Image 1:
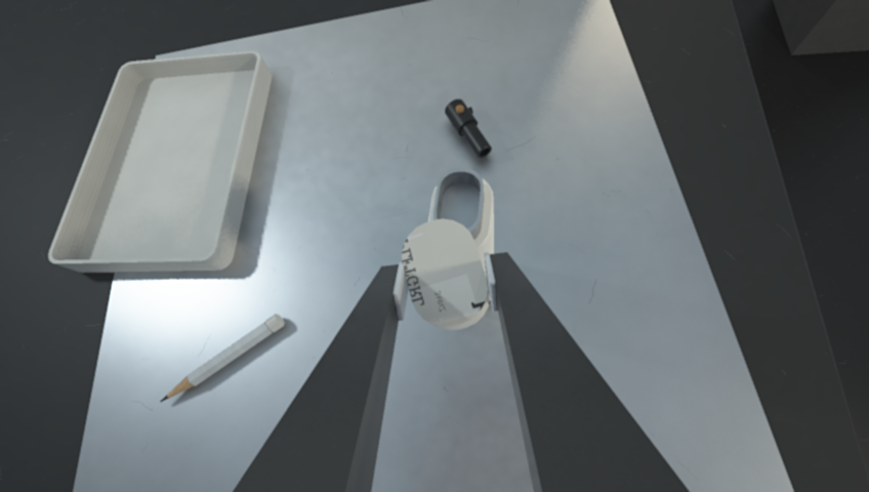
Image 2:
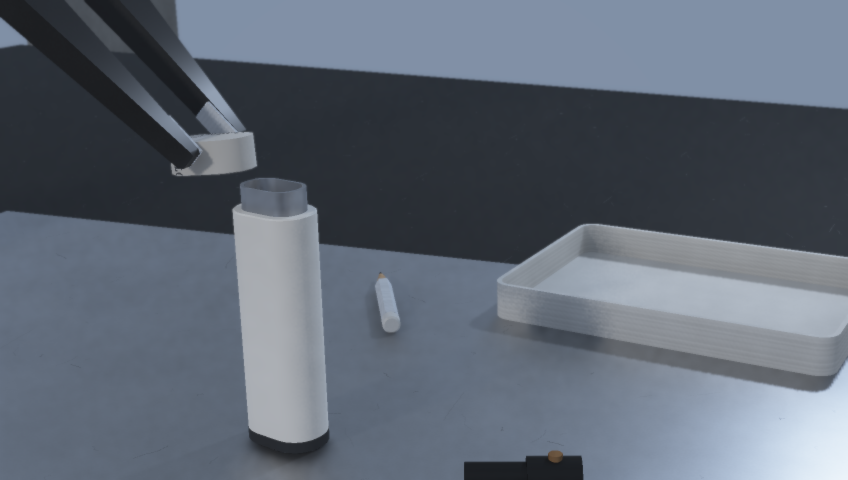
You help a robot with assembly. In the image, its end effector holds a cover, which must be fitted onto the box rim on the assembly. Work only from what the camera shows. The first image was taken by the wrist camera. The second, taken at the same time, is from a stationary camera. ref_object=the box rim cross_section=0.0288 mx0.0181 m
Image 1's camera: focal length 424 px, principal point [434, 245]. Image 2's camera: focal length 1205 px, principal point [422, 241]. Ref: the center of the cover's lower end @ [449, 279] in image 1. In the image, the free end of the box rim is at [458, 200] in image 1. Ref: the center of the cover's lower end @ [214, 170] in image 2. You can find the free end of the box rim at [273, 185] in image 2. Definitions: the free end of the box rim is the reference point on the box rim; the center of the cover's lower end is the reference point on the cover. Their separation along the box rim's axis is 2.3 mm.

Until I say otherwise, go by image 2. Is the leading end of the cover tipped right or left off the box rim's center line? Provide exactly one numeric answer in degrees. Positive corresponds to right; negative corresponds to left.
3
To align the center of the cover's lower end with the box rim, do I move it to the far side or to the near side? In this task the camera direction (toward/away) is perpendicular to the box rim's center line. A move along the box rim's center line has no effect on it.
near side
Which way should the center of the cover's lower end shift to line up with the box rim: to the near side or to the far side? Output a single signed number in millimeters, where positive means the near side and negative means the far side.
22.6
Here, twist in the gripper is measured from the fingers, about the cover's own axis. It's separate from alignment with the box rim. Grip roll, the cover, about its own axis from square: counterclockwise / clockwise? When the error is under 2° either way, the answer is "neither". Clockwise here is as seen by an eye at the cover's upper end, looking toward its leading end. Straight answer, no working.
counterclockwise
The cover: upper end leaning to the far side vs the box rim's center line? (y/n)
yes
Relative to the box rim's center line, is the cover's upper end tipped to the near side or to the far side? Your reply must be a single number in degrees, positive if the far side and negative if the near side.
6
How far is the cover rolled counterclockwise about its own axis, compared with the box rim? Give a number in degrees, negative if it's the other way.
22
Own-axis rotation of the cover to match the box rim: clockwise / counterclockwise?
clockwise
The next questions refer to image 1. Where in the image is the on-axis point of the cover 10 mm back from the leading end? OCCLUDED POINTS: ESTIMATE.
[445, 273]
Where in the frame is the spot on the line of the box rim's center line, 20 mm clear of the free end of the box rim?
[453, 173]
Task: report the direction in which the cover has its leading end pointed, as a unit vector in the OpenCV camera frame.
[0.18, 0.27, 0.95]
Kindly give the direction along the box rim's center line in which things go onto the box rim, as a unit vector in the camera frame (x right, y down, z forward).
[0.13, 0.37, 0.92]
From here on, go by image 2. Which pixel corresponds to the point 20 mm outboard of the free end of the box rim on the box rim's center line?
[269, 136]
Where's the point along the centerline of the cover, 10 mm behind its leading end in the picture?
[211, 146]
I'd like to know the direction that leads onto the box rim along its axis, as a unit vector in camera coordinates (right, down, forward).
[0.02, 0.95, 0.30]
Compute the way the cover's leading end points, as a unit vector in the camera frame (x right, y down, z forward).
[0.09, 0.97, 0.21]
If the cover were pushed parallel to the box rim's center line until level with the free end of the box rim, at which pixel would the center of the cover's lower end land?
[215, 175]
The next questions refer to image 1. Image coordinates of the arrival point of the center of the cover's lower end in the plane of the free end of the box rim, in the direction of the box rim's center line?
[450, 281]
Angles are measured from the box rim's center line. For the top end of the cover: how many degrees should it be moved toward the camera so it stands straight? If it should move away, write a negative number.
-5°
